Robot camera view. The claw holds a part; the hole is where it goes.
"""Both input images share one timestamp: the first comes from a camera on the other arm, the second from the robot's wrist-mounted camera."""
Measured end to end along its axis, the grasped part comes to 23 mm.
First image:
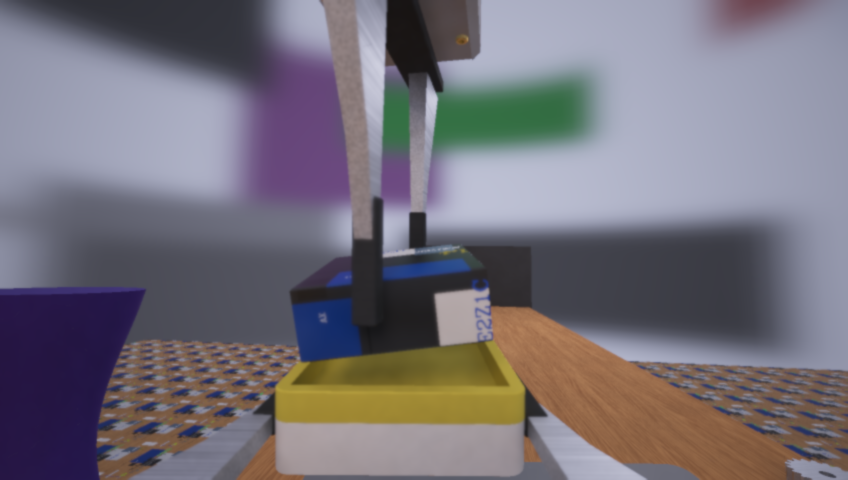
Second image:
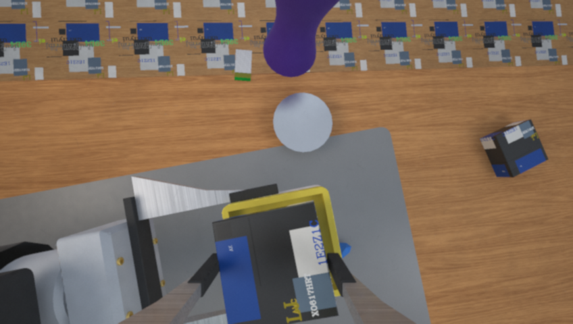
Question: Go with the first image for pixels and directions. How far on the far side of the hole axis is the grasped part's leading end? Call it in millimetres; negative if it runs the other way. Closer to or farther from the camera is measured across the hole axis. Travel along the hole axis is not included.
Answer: -3.5

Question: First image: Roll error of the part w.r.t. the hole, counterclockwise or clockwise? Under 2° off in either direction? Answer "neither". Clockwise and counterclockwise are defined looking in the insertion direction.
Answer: neither

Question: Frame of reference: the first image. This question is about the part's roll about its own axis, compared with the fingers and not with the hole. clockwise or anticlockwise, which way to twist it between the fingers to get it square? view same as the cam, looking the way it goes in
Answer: clockwise

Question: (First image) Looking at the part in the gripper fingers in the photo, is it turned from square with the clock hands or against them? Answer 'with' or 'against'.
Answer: against

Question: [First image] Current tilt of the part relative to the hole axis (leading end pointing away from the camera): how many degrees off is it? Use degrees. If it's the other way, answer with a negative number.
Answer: 5

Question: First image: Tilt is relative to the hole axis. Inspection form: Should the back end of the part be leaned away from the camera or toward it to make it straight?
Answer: The back end should be leaned 5° away from the camera.

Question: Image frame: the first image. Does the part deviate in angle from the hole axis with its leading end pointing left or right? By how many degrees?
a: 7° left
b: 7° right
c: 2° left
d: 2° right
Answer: b

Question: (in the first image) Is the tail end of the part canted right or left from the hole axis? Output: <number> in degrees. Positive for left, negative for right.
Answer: 7

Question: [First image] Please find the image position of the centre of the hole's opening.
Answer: x=405, y=349

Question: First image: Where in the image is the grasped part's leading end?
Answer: x=401, y=319

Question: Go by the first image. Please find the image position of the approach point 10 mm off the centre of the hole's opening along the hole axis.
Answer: x=406, y=323

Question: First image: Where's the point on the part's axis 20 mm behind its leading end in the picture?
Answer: x=395, y=268

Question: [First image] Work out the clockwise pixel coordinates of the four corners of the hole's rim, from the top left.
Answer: x=342, y=326, x=476, y=327, x=510, y=386, x=290, y=384

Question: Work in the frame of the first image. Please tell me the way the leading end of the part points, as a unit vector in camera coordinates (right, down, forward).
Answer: [0.11, 0.99, 0.11]

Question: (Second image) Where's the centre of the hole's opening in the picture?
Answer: x=284, y=250

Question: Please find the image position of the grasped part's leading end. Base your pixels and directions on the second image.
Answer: x=278, y=255

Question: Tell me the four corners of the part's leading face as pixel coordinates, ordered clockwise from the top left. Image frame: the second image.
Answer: x=226, y=218, x=313, y=200, x=334, y=296, x=241, y=312

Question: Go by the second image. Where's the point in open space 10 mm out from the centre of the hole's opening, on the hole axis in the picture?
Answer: x=284, y=255

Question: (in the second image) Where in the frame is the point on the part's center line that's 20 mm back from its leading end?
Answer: x=272, y=265

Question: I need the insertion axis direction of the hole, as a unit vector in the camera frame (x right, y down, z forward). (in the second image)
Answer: [0.00, 0.03, 1.00]

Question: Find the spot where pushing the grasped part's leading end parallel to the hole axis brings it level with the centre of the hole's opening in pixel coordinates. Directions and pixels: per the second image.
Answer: x=278, y=248

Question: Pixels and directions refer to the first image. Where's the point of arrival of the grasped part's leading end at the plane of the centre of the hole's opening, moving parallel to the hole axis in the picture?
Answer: x=401, y=352
